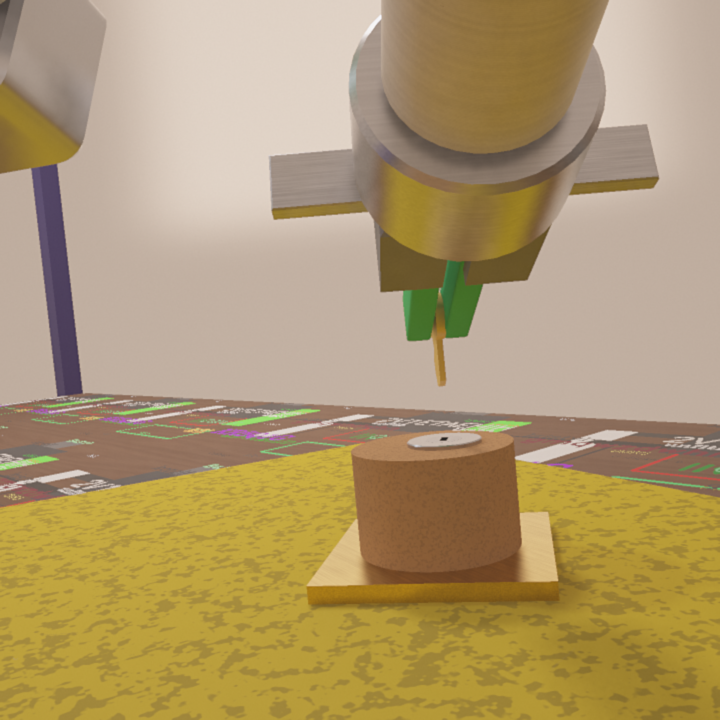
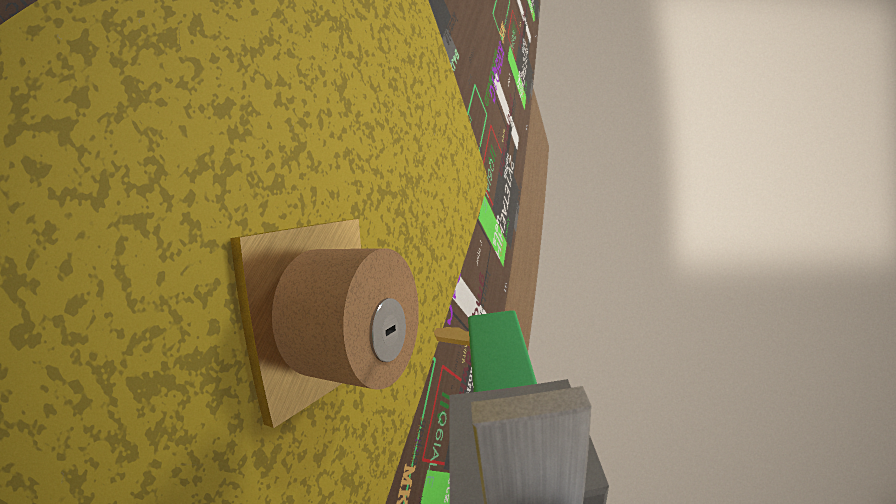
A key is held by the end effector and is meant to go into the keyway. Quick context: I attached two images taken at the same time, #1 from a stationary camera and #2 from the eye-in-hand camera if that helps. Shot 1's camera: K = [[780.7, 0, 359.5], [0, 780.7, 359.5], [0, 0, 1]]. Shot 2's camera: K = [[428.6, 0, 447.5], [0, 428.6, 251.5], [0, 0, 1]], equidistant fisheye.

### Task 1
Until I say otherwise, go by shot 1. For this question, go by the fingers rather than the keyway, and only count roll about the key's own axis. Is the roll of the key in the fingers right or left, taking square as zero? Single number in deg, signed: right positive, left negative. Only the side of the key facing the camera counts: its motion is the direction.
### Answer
+7

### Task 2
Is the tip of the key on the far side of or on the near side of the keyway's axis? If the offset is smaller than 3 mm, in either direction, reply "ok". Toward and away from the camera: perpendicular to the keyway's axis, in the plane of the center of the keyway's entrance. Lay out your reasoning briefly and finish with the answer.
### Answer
Shot 1: leading end at [441, 385], keyway at [444, 439]
Shot 2: leading end at [435, 332], keyway at [390, 330]
Let g be the gap along the axis, d the offset away from shot 1's camera, and s the offset to the right in shot 1
s ≈ 0.8 mm
In shot 1 it looks 21.7 mm out along the axis: 0.99 g + 0.17 d = 21.7
In shot 2 it looks -1.0 mm across the axis (down is positive): -0.45 d + 0.89 s = -1.0
Solving: g = 21.3 mm, d = 3.8 mm
Answer: far side

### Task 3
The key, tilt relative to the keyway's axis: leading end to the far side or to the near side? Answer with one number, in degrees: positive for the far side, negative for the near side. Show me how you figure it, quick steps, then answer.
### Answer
If it were straight, the key would be seen about 84° from end-on
It's seen about 76° from end-on
Its rear end leans 84 - 76 = 8° to the near side, so its leading end points to the far side
Answer: +8

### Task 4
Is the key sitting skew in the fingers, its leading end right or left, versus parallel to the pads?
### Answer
right

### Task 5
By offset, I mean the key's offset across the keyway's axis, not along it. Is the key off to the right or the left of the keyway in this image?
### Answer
The right

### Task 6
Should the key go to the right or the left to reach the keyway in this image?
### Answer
The left

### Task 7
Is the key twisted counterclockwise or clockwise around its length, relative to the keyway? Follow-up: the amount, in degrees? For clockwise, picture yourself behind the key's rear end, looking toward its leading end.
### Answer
18° counterclockwise

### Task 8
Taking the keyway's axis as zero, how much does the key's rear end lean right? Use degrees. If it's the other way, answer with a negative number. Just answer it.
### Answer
0
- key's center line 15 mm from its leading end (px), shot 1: [438, 349]
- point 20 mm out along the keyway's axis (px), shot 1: [439, 390]
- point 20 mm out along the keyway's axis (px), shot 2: [429, 333]
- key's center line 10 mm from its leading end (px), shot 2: [454, 334]
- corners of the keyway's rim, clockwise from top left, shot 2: [385, 330], [395, 324], [395, 330], [385, 336]
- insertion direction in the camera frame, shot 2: [-0.92, 0.01, 0.40]
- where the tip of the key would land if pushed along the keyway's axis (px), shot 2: [394, 328]
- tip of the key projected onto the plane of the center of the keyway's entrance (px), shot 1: [445, 437]

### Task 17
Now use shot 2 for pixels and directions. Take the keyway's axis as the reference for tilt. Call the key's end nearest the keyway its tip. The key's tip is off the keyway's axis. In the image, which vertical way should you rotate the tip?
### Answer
Down

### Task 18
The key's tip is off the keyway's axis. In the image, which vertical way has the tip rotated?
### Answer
Up
